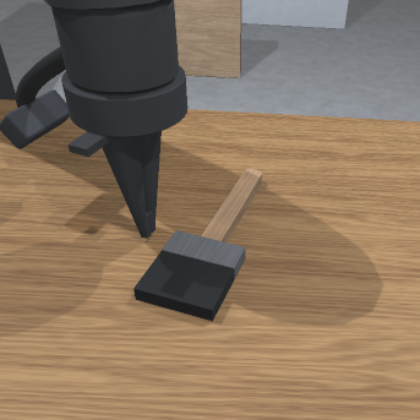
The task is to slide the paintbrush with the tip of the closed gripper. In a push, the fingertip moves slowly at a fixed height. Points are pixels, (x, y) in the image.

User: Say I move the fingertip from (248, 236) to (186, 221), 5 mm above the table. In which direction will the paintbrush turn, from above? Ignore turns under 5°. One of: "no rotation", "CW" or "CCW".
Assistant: CCW
